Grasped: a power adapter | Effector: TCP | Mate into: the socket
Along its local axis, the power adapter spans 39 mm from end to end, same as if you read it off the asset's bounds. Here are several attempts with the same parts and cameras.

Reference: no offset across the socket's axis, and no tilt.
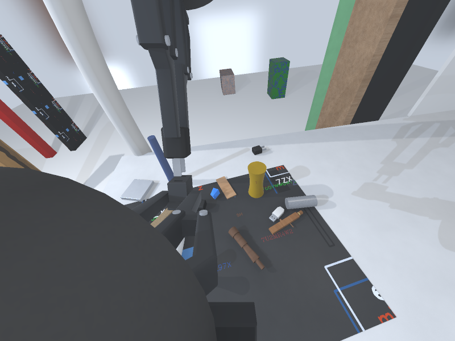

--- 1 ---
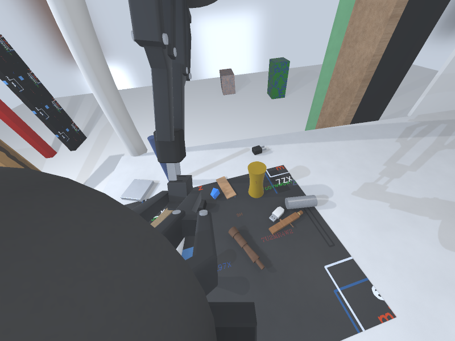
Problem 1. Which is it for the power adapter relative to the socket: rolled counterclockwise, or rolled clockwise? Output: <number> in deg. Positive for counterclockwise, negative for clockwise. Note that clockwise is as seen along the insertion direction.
+1

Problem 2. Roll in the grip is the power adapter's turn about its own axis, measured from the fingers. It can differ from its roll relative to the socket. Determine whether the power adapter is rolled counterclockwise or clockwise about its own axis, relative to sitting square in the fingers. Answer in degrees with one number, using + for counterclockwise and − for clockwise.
0

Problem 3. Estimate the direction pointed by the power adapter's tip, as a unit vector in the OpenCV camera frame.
[0.00, 0.94, 0.33]

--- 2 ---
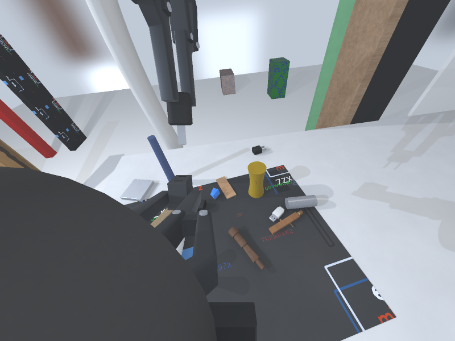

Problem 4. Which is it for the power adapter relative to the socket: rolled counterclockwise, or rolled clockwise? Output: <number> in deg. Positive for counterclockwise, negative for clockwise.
+14

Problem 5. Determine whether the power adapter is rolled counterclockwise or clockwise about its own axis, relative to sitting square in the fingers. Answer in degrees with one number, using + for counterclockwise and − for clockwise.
+25

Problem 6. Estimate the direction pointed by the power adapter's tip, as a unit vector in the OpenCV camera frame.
[0.01, 0.97, 0.25]

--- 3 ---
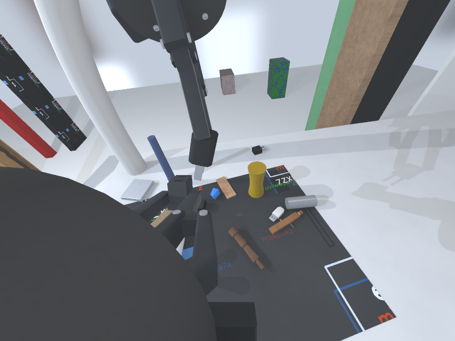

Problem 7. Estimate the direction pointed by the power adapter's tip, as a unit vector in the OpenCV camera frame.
[-0.24, 0.85, 0.48]

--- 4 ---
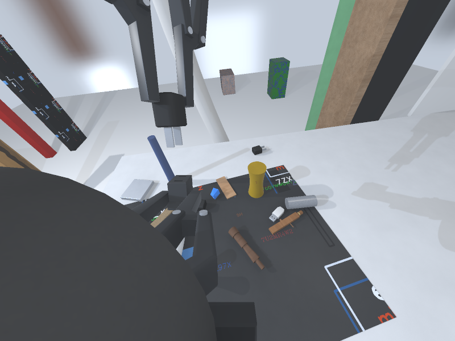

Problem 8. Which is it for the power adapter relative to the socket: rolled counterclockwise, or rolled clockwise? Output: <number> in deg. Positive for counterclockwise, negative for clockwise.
-14

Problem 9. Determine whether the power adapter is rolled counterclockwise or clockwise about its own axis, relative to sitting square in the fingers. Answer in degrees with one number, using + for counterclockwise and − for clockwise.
+20

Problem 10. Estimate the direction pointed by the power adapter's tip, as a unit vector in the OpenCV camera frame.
[0.04, 0.96, 0.29]

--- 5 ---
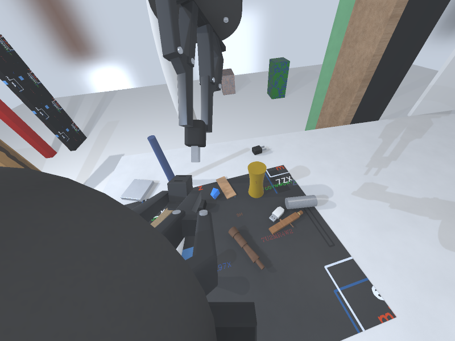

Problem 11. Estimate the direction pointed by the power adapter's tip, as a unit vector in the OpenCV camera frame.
[-0.01, 1.00, 0.06]

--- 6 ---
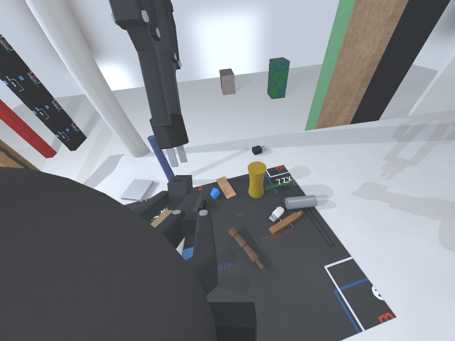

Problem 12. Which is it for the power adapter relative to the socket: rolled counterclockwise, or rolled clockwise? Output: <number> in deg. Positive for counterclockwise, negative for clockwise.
-20

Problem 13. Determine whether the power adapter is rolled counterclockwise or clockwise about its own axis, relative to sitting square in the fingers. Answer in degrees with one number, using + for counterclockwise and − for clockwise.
-21

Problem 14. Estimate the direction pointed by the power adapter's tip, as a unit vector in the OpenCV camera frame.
[0.19, 0.94, 0.28]
